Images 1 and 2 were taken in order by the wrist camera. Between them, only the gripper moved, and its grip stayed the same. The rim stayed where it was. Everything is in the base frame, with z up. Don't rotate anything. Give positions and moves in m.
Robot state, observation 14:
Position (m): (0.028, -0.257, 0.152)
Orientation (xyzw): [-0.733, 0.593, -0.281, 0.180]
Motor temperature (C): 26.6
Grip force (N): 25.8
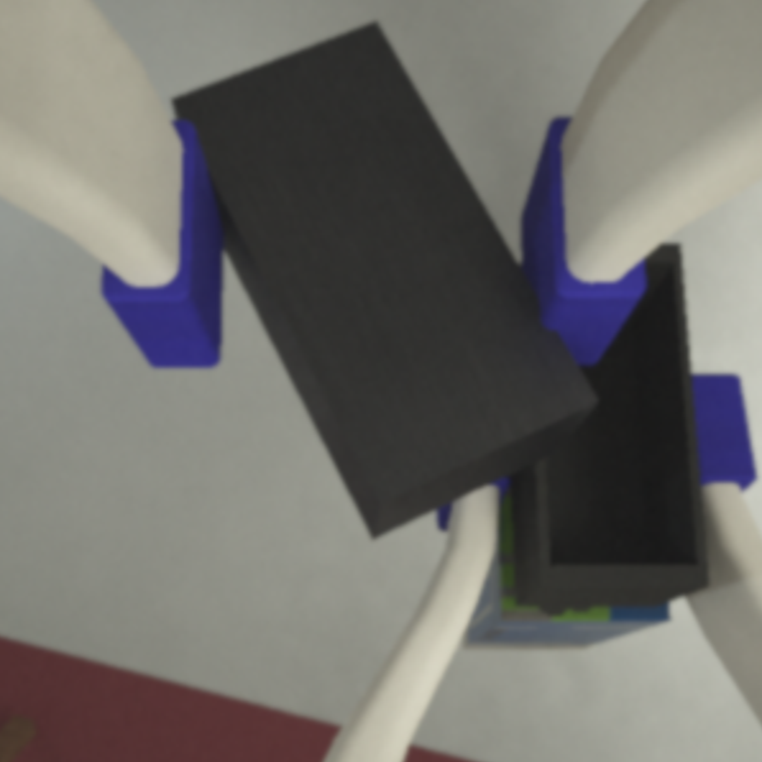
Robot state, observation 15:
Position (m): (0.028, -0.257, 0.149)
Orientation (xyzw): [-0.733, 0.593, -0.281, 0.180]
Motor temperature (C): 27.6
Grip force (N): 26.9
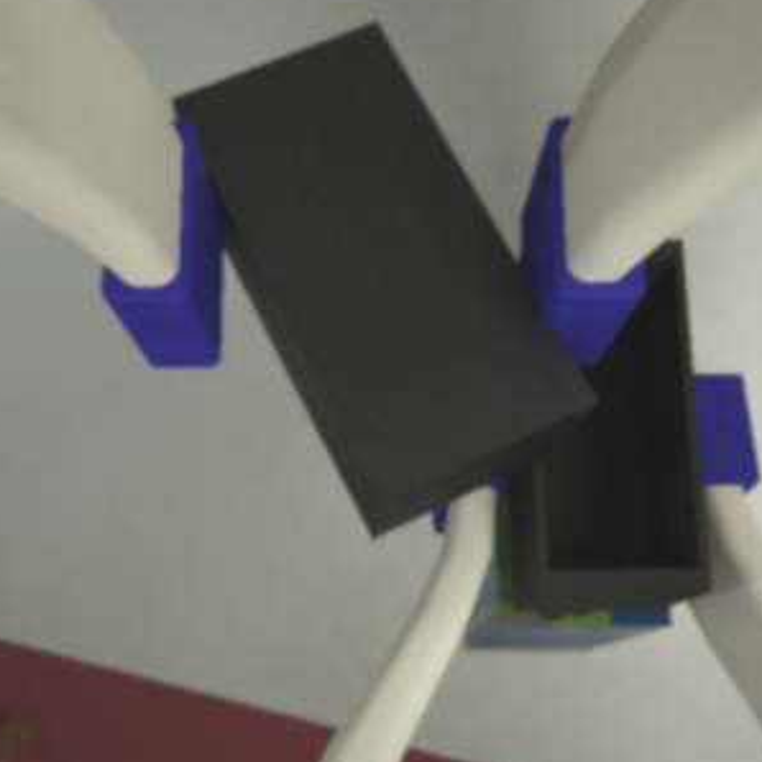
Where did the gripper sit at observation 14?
(0.028, -0.257, 0.152)
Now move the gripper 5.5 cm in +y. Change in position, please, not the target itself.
(0.000, 0.055, 0.000)
